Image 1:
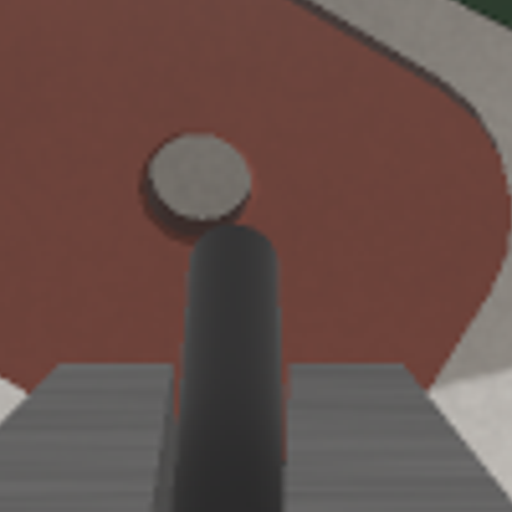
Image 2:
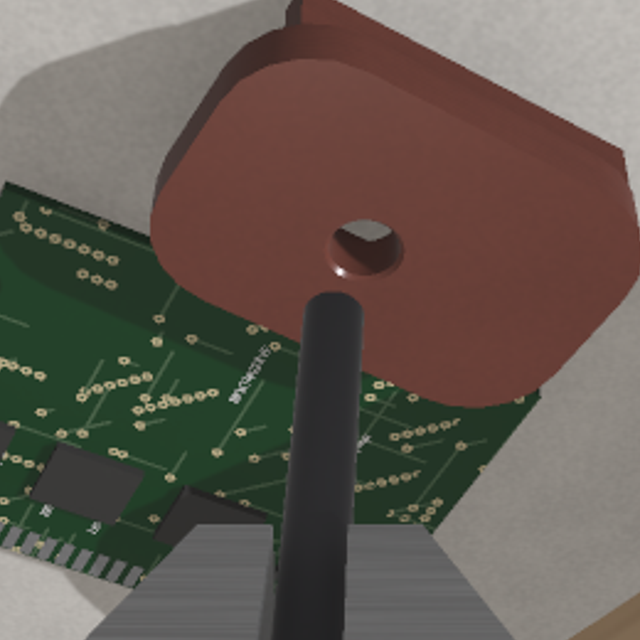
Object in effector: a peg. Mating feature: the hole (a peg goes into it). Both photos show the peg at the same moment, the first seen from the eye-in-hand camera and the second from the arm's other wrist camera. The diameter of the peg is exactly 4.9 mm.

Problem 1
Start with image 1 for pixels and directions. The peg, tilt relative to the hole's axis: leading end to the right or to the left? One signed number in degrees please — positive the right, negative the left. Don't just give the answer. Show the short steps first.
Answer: Leading end at (233,267)
30 mm back along its center line: (229,479)
If it were straight, that would be at (212,434)
The difference has a component of 17.1 px to the right
At about 22.97 px/mm, that's 17.1 / 22.97 = 0.7 mm
Its rear end leans asin(0.7 / 30) = 1° that way, so its leading end points to the left
Final answer: -1

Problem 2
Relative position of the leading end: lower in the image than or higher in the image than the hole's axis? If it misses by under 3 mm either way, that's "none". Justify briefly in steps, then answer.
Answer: Leading end at (233,267), hole at (198,187)
Gap along the axis ≈ 10.8 mm
Pushed straight in, it lands at (239,222)
Its miss has a component of 35.1 px toward the bottom of the picture
Scale that way ≈ 16.79 px/mm
Offset = 35.1 / 16.79 = 2.1 mm
Final answer: none

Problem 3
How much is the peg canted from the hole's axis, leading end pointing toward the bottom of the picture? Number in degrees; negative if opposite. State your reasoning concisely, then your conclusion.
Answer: Leading end at (233,267)
30 mm back along its center line: (229,479)
If it were straight, that would be at (212,434)
The difference has a component of 45.8 px toward the bottom of the picture
At about 22.14 px/mm, that's 45.8 / 22.14 = 2.1 mm
Its rear end leans asin(2.1 / 30) = 4° that way, so its leading end points toward the top of the picture
Final answer: -4

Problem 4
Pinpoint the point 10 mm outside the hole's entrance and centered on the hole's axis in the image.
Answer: (190,226)

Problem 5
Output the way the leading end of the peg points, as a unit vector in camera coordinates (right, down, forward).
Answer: [-0.03, -0.22, 0.97]

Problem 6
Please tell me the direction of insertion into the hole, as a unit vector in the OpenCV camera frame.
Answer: [0.00, -0.15, 0.99]

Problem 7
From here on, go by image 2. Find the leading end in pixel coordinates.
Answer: (333,315)

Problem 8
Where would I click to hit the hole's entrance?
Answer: (364,251)

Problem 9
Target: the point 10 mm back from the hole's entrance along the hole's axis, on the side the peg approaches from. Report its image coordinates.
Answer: (363,328)

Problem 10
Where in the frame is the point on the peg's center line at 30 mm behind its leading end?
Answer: (312,586)

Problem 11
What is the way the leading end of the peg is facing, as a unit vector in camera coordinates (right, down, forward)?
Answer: [0.03, -0.60, 0.80]

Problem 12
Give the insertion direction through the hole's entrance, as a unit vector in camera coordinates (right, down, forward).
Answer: [0.00, -0.66, 0.76]

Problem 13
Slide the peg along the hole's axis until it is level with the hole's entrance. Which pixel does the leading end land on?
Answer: (336,232)
